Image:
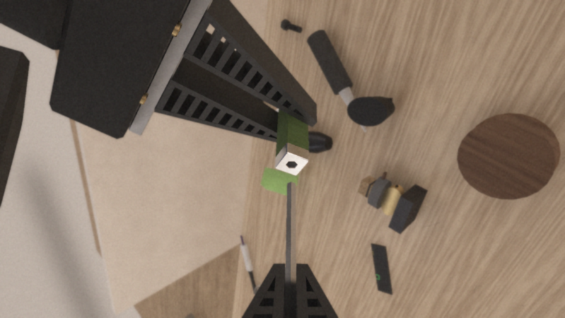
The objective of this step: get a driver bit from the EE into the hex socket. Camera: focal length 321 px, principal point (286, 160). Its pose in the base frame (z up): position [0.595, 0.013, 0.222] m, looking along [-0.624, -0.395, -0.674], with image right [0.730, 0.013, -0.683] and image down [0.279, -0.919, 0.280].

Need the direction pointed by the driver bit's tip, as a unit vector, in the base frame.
[-0.62, 0.41, -0.67]
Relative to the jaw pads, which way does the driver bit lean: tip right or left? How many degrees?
0°
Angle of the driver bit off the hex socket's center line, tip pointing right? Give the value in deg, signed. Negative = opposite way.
0
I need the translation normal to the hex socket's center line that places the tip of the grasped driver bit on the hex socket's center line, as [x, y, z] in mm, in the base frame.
[0.0, 0.0, 0.0]
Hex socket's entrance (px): (291, 164)
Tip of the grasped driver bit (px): (291, 184)
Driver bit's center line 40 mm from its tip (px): (290, 292)
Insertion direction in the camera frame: [0.03, -0.75, 0.66]
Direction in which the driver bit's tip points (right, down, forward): [0.02, -0.73, 0.68]
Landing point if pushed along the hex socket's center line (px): (291, 164)
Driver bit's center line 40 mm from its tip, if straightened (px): (289, 293)
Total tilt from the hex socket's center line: 1°
